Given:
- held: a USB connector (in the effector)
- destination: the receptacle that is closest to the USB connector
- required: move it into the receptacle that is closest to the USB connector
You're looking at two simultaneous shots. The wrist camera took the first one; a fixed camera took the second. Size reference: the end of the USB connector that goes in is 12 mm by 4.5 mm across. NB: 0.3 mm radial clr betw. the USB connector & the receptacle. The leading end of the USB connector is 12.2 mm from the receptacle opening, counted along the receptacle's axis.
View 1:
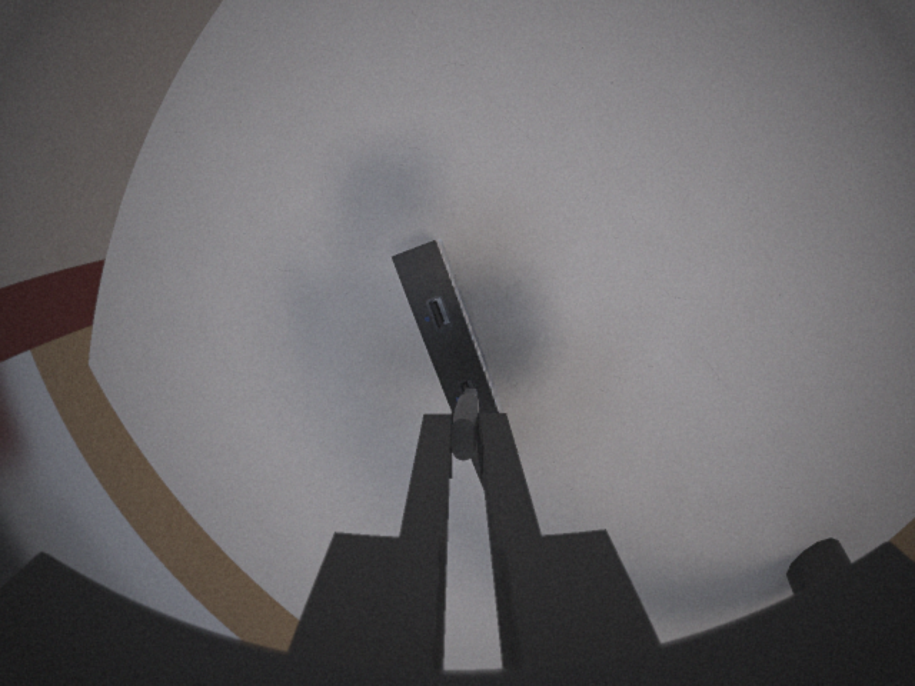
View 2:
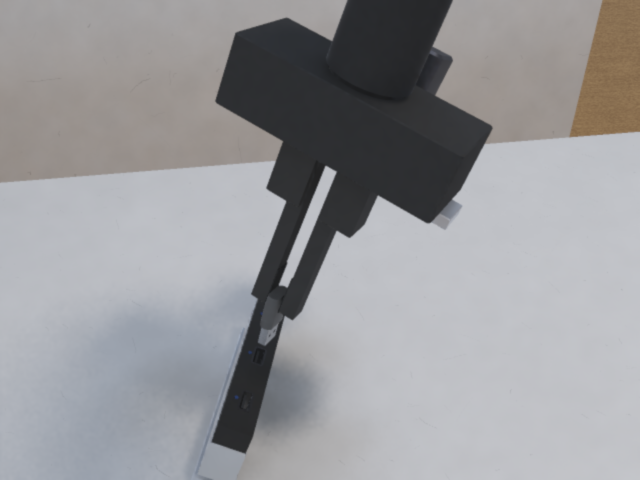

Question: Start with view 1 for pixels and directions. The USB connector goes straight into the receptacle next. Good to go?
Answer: Not yet. Tilt the USB connector's tail end 6° right, pivoting on its leading end. Twist it 20° counterclockwise, as seen from its tail end. Move the USB connector 1 mm to the far side. Then guide it straight in.

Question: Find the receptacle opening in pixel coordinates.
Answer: [470, 394]

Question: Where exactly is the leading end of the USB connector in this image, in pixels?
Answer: [470, 402]

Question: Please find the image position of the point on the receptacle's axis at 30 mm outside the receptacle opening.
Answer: [472, 424]

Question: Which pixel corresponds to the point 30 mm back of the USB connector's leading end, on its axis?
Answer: [463, 436]

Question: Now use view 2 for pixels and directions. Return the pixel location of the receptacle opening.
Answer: [258, 356]

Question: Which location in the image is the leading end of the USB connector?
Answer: [266, 339]

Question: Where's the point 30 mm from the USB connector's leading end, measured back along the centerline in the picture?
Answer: [277, 295]

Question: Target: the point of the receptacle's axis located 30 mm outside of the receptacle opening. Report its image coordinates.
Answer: [275, 316]

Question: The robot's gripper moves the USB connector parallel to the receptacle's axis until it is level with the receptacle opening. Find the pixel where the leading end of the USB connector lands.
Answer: [260, 354]

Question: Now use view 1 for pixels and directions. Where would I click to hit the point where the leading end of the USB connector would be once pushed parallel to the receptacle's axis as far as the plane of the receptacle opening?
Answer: [470, 391]
